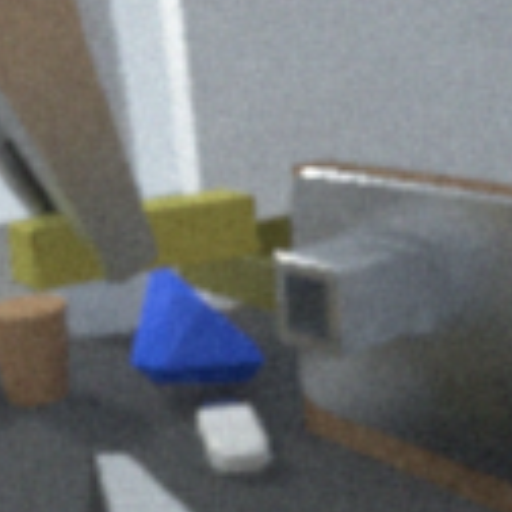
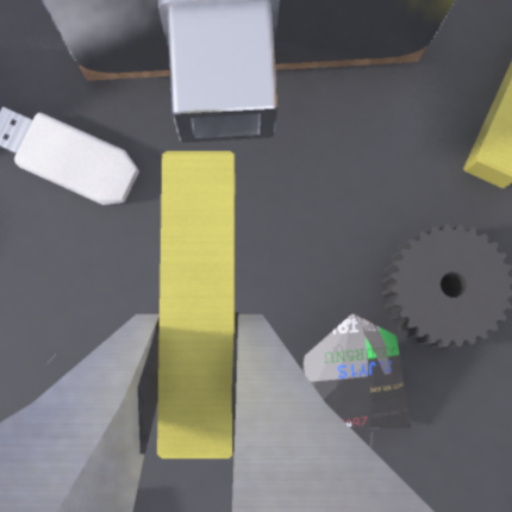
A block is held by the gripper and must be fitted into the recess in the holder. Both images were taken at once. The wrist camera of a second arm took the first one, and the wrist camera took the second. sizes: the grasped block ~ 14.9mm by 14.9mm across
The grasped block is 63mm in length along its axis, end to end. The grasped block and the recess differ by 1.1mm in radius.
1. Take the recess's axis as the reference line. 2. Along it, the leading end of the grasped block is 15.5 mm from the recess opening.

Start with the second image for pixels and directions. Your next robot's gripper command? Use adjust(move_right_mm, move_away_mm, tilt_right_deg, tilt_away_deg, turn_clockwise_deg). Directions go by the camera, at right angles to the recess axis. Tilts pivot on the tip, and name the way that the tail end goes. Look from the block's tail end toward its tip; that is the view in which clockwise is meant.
adjust(6.5, 25.8, 3, 3, 0)
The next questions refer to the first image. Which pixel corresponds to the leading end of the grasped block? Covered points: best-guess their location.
(241, 219)
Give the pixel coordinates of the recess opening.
(306, 306)
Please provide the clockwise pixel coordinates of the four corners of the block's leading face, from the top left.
(225, 192), (255, 197), (257, 248), (227, 241)
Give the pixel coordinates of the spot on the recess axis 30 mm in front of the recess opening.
(219, 332)
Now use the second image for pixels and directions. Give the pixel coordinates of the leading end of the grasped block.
(200, 161)
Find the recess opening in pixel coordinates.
(226, 126)
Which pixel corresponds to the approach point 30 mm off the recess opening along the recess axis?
(233, 243)
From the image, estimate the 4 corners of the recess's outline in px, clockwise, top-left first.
(190, 117), (260, 113), (259, 134), (194, 138)
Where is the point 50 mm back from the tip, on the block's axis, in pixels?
(198, 393)
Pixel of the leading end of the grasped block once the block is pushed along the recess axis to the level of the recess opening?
(196, 92)
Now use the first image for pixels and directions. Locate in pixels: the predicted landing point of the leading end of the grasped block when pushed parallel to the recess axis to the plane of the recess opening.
(285, 209)
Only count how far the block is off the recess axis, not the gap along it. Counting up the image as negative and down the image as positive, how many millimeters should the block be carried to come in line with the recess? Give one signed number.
+26.5 mm
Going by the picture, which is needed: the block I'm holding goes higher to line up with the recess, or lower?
lower
